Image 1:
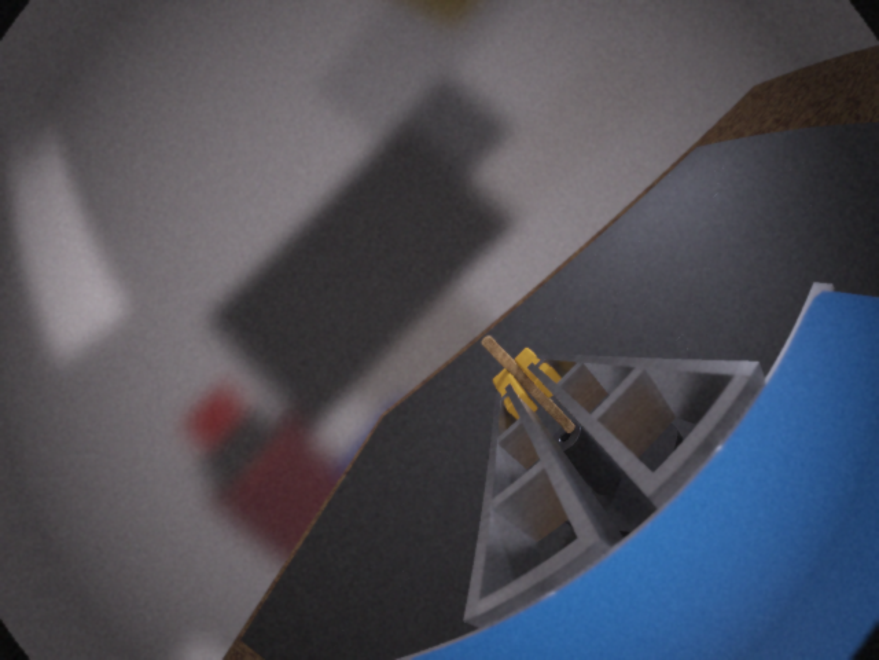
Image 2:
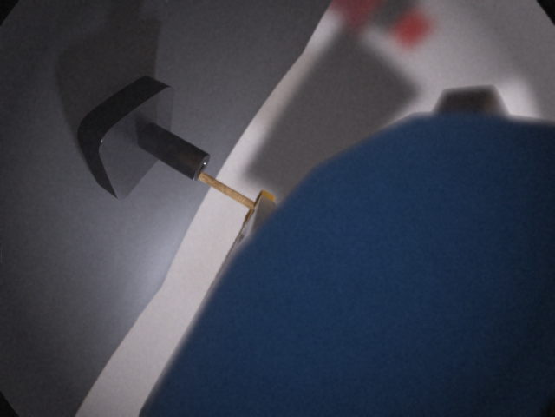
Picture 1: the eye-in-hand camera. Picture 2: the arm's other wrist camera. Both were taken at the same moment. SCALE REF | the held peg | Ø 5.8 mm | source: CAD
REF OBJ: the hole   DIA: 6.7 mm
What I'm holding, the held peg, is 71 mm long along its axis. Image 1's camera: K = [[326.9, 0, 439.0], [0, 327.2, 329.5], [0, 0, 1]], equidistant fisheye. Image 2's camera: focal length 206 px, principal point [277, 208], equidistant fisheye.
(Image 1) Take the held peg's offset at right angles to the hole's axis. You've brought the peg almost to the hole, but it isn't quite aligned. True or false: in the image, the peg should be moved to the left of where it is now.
True
